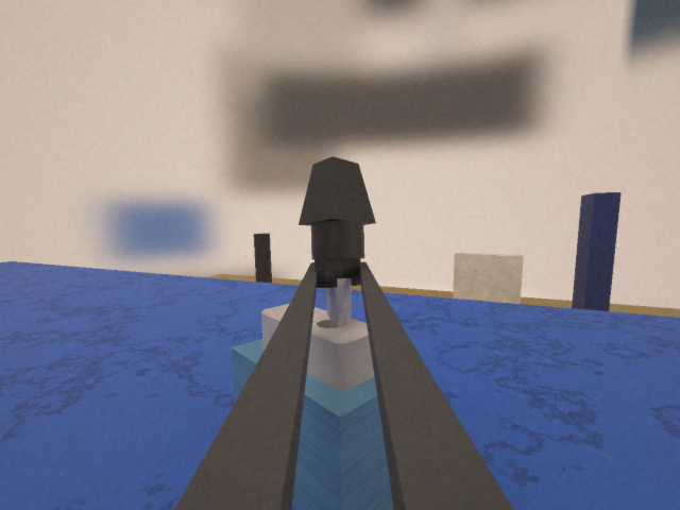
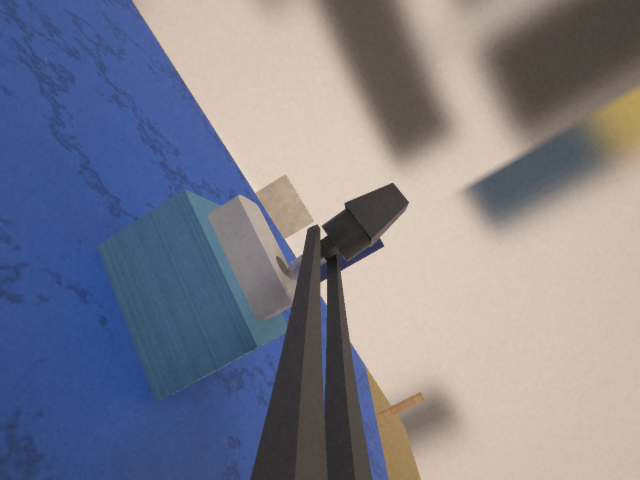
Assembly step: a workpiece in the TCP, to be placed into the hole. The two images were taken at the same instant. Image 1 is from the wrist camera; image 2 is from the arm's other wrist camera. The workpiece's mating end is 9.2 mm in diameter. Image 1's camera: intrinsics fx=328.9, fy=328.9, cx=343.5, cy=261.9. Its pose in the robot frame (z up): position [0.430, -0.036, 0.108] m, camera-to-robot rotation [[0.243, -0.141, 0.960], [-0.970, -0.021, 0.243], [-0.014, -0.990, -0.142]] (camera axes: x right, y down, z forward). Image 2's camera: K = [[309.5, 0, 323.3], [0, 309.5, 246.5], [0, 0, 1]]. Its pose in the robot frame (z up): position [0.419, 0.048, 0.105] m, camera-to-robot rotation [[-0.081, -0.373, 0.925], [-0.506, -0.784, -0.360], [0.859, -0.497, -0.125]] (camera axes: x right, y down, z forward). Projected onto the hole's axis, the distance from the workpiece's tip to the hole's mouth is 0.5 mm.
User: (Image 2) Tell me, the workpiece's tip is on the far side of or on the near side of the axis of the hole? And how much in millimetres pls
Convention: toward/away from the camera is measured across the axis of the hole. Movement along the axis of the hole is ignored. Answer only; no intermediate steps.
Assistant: 0.8 mm to the near side
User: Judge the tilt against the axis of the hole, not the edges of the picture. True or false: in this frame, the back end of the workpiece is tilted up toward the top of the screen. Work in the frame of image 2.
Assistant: True
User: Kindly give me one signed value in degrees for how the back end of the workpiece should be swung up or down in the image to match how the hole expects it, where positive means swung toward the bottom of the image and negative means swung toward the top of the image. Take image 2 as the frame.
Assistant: +5.6°
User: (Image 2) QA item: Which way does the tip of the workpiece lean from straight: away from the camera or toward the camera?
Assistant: The tip leans 6.7° toward the camera.
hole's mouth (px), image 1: (330, 323)
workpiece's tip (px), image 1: (339, 325)
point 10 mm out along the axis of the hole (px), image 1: (329, 298)
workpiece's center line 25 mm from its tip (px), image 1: (338, 259)
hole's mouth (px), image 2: (282, 266)
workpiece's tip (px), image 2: (289, 276)
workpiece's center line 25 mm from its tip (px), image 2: (333, 243)
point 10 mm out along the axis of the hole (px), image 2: (301, 255)
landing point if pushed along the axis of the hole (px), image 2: (288, 276)
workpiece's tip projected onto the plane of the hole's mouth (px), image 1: (340, 326)
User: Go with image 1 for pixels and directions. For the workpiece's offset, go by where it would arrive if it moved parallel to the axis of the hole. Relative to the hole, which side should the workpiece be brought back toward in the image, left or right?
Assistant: Left
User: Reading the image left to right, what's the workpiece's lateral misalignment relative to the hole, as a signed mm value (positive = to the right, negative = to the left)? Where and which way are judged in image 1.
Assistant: +3.8 mm
